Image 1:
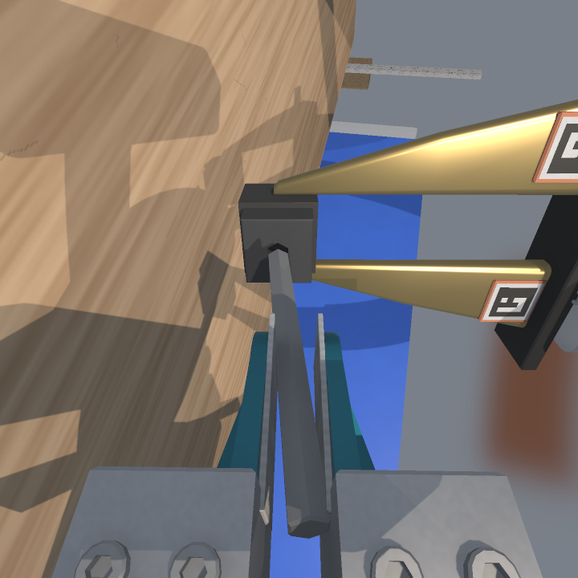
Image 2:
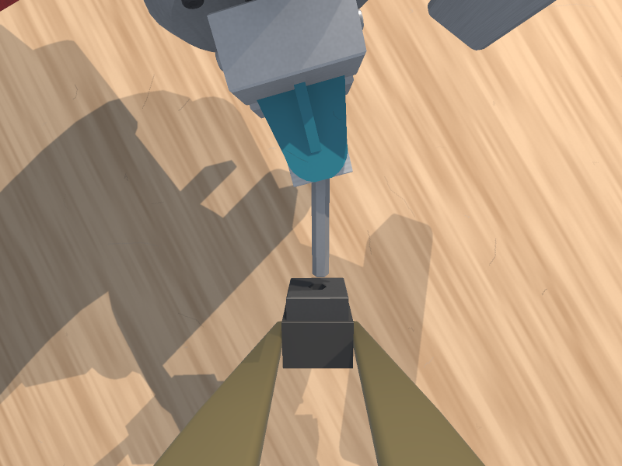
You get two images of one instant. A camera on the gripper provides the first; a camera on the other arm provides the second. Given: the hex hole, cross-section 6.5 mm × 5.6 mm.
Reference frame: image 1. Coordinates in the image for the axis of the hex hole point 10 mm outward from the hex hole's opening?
(276, 273)
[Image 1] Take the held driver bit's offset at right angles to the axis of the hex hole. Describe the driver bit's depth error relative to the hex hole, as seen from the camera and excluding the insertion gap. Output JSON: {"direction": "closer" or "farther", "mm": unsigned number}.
{"direction": "closer", "mm": 1.2}
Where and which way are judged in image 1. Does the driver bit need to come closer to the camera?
No.
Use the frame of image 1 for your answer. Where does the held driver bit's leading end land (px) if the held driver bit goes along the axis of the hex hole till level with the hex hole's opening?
(278, 249)
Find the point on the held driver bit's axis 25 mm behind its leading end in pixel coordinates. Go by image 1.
(285, 319)
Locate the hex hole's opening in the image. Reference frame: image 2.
(317, 286)
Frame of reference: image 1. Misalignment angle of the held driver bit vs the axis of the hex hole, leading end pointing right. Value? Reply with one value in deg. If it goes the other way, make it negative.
-5.8
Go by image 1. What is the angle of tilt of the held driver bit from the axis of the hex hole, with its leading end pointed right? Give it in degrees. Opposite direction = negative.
-5.8
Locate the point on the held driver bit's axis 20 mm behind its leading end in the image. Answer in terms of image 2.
(320, 217)
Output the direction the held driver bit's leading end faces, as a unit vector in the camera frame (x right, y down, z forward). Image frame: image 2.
[0.01, 0.95, 0.30]
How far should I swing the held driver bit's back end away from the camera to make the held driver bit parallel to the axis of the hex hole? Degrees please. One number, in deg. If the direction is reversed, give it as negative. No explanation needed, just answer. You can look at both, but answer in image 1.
0.7
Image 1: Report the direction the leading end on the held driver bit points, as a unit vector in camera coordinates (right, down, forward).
[-0.08, -0.57, 0.82]
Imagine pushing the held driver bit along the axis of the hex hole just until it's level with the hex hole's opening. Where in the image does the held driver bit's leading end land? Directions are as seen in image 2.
(320, 287)
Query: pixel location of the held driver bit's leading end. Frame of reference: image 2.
(320, 274)
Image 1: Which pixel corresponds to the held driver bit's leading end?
(278, 257)
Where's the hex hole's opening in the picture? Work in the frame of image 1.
(277, 253)
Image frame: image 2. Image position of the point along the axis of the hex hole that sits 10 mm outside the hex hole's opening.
(317, 258)
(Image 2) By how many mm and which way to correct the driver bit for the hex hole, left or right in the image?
1.2 mm left
